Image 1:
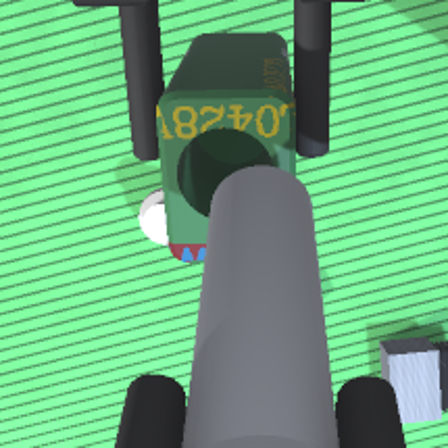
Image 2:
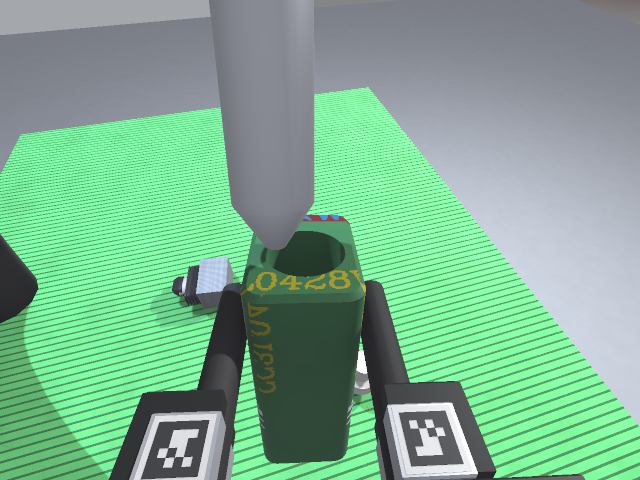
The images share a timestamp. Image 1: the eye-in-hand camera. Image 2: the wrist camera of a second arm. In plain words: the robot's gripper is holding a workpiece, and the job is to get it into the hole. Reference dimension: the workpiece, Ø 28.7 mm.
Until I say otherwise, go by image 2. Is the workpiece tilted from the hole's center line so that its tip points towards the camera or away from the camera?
Towards
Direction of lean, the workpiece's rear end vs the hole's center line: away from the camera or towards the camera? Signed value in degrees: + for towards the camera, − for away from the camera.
-8
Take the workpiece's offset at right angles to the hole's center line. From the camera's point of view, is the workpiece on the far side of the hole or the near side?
The far side
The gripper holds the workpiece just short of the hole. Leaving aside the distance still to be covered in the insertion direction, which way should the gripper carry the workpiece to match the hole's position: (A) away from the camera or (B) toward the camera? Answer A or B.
B
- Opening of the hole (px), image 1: (225, 176)
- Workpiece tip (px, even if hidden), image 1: (261, 182)
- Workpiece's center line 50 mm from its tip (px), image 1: (261, 280)
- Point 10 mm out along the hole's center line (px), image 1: (223, 187)
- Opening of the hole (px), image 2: (305, 251)
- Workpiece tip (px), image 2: (275, 245)
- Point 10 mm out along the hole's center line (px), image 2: (305, 228)
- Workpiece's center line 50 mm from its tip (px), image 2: (267, 99)
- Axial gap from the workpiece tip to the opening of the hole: 2 mm
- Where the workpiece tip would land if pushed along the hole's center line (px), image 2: (276, 249)
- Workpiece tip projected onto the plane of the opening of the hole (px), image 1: (261, 180)
